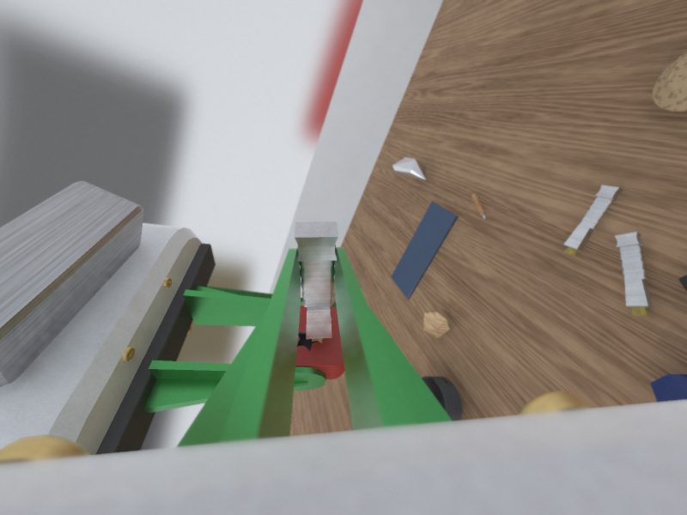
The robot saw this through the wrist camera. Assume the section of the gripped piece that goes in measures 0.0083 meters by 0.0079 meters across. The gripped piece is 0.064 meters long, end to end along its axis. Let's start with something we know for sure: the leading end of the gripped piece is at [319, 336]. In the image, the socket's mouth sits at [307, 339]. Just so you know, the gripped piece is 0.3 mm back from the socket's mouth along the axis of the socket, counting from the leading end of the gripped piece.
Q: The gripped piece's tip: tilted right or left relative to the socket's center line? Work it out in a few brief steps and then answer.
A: Tip at [319, 336]
50 mm back along its center line: [317, 262]
If it were straight, that would be at [322, 265]
The difference has a component of 5.8 px left
At about 2.9 px/mm, that's 5.8 / 2.9 = 2.0 mm
Its tail end leans asin(2.0 / 50) = 2° that way, so its tip points right
Answer: Right
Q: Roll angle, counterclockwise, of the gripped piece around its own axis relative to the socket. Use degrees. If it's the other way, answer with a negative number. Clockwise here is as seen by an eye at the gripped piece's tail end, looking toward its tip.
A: 4
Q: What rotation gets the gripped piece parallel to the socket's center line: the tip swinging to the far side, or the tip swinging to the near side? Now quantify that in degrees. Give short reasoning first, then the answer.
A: Tip at [319, 336]
50 mm back along its center line: [317, 262]
If it were straight, that would be at [322, 265]
The difference has a component of 2.8 px to the far side
At about 2.1 px/mm, that's 2.8 / 2.1 = 1.3 mm
Its tail end leans asin(1.3 / 50) = 1° that way, so its tip points to the near side
Answer: Far side, 1°
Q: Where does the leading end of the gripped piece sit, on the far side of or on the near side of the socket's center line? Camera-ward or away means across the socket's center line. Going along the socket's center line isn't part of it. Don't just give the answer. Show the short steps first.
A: Tip at [319, 336], socket at [307, 339]
Gap along the axis ≈ 0.3 mm
Pushed straight in, it lands at [319, 336]
Its miss has a component of 2.3 px to the far side
Scale that way ≈ 1.94 px/mm
Offset = 2.3 / 1.94 = 1.2 mm
Answer: Far side
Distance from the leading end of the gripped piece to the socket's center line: 5.8 mm
